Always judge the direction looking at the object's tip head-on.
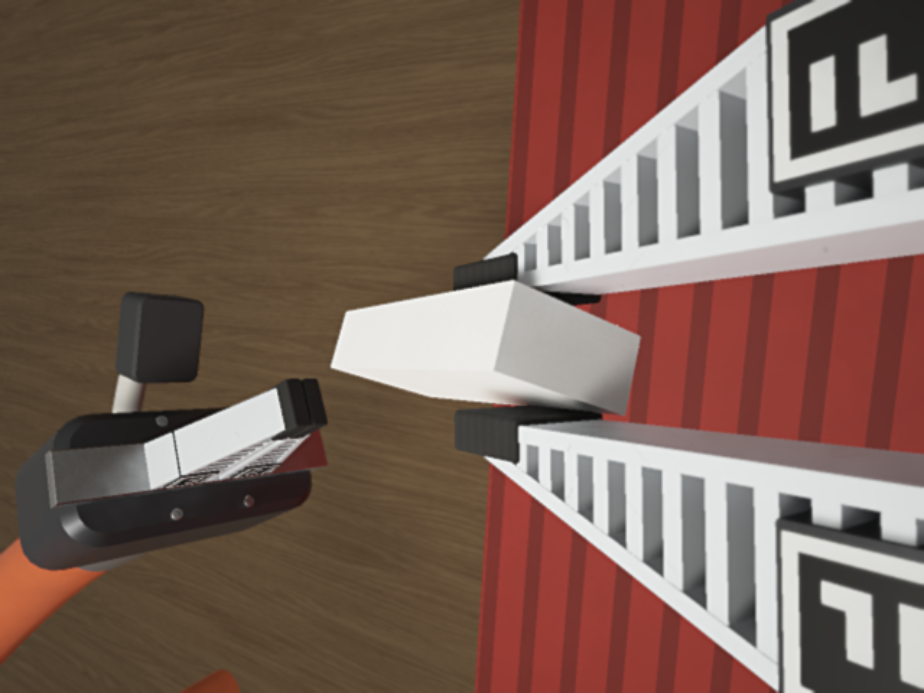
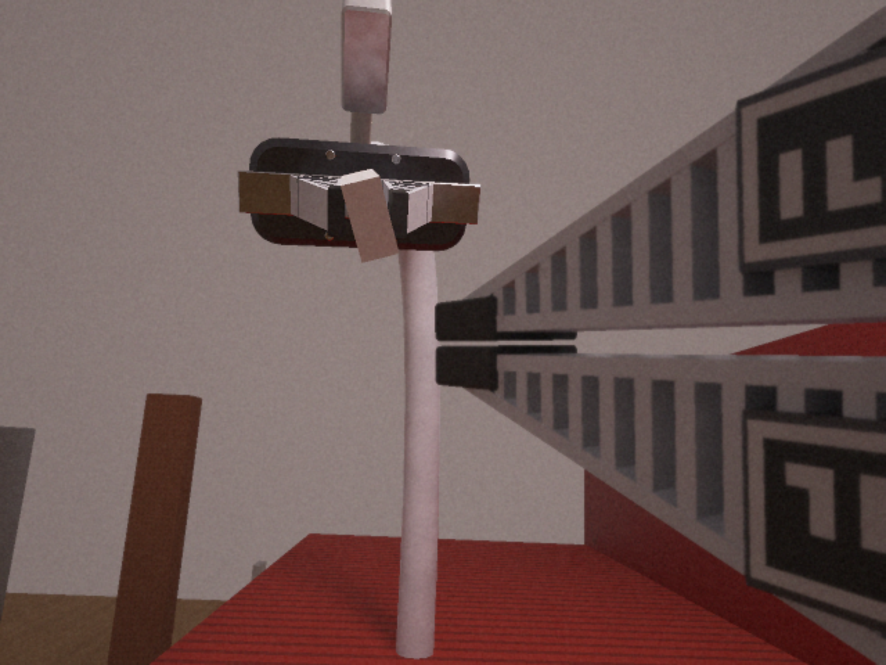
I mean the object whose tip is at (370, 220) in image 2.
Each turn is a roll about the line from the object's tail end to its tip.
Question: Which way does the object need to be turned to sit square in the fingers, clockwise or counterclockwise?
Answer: Clockwise
